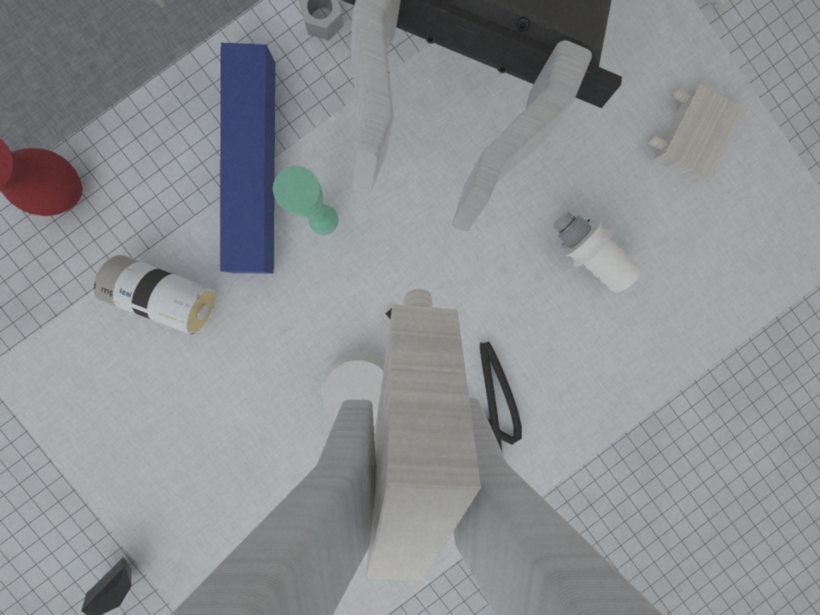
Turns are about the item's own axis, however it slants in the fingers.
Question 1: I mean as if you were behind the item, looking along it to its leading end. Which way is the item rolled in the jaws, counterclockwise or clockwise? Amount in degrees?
Clockwise, 7.9°

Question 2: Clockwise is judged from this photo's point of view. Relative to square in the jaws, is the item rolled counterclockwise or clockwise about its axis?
Clockwise
